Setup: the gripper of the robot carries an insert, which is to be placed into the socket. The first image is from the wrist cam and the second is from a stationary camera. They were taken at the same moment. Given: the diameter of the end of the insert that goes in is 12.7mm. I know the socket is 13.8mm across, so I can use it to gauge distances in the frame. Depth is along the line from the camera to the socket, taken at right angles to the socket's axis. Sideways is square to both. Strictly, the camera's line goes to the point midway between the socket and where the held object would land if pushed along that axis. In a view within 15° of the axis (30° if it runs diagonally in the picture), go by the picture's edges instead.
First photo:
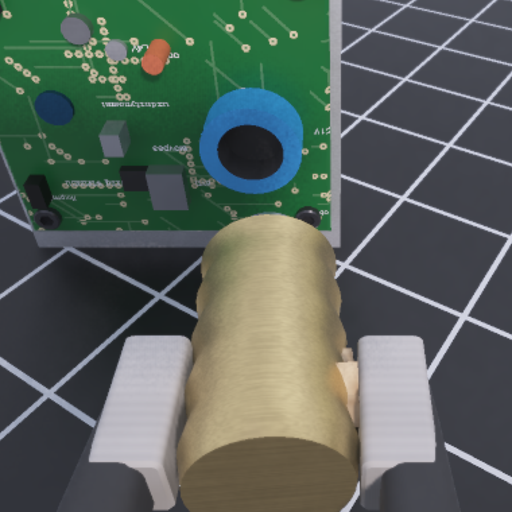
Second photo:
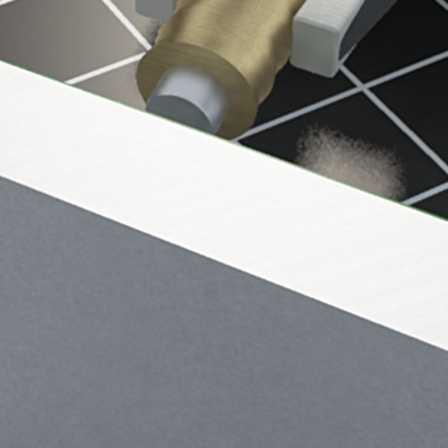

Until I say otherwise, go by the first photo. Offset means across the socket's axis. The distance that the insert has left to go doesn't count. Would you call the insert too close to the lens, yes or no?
Yes
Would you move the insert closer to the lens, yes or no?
No
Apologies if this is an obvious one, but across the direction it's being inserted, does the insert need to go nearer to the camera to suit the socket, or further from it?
further
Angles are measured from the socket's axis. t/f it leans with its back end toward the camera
true
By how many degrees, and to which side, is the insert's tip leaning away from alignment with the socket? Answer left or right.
4 degrees, left
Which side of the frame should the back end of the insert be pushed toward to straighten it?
Left
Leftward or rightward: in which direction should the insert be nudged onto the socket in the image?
Leftward
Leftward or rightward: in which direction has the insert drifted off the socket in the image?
Rightward
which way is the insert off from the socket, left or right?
right
